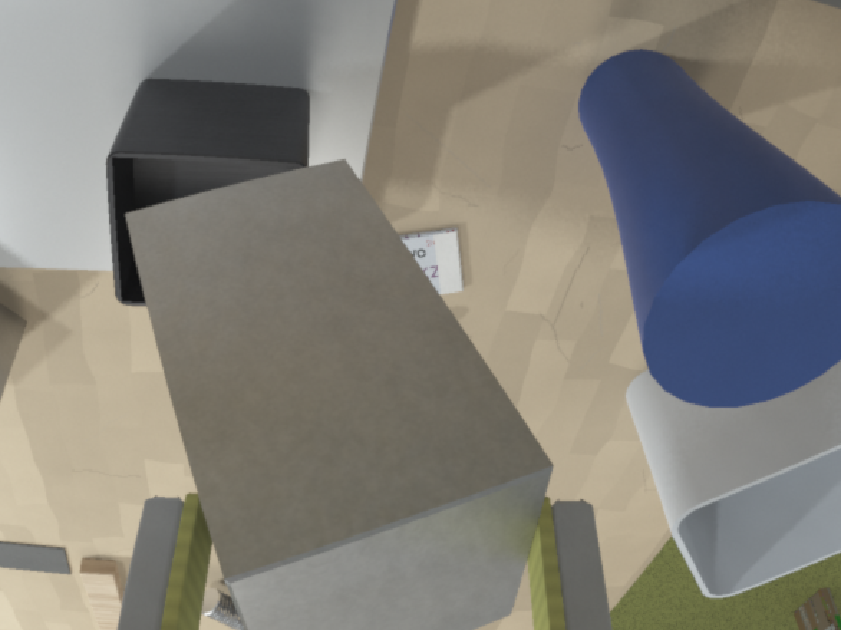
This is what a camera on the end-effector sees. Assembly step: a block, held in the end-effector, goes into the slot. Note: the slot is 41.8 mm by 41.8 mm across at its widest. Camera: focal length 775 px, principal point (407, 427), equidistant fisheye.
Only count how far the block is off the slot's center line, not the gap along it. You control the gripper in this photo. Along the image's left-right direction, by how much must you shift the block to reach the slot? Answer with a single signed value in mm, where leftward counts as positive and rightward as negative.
+10.5 mm
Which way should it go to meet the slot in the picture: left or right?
Left
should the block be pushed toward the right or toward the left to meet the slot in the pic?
toward the left
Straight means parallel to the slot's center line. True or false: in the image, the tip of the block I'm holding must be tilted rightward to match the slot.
True
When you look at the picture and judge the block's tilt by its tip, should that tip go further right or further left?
The tip should go further right.
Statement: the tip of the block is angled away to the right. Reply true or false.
false
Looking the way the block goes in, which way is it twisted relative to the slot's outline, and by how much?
Counterclockwise, 10°
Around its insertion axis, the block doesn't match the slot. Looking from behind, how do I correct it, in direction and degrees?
Clockwise by 10°
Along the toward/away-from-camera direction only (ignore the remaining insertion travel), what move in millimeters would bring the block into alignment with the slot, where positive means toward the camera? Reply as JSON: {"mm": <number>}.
{"mm": -15.5}
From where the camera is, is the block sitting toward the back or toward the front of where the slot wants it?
front
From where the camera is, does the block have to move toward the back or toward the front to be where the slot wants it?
back
